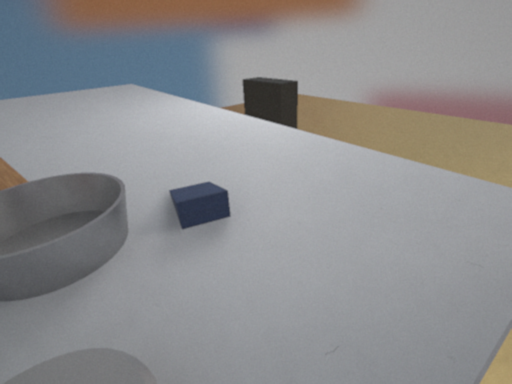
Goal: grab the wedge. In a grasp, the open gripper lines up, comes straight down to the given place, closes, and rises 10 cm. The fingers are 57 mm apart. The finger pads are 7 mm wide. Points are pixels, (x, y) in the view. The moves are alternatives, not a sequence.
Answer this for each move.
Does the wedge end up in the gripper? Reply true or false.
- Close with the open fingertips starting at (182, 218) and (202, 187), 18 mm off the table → false
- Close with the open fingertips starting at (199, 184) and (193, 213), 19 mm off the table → false
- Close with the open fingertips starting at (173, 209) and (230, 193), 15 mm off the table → true
